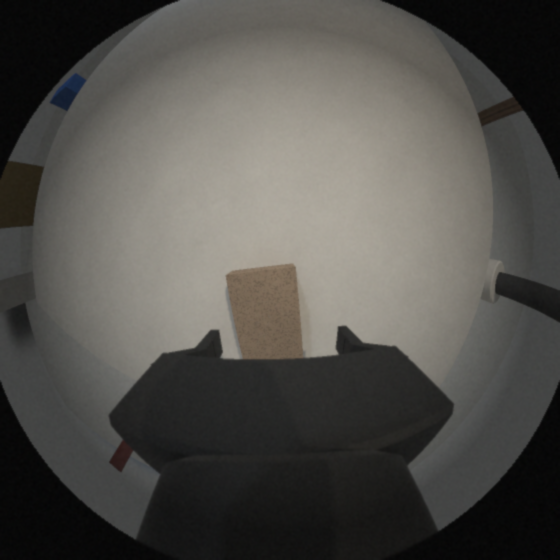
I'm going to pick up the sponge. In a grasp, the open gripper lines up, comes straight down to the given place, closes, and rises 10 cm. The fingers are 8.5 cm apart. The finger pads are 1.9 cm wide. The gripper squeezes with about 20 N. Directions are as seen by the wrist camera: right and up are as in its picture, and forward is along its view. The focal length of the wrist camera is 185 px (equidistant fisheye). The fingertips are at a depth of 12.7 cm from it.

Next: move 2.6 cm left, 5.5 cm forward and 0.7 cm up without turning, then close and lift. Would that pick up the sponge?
No

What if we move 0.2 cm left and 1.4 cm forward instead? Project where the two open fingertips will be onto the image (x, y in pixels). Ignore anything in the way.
(223, 335) and (329, 332)

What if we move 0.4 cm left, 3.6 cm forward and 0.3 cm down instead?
(229, 331) and (321, 329)

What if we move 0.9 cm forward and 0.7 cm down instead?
(225, 345) and (332, 342)

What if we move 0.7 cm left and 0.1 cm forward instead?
(213, 339) and (327, 337)

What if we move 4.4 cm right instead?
(280, 343) and (386, 332)

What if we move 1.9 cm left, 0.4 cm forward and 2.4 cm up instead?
(198, 308) and (311, 306)

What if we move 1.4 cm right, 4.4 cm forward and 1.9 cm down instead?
(249, 346) and (335, 342)
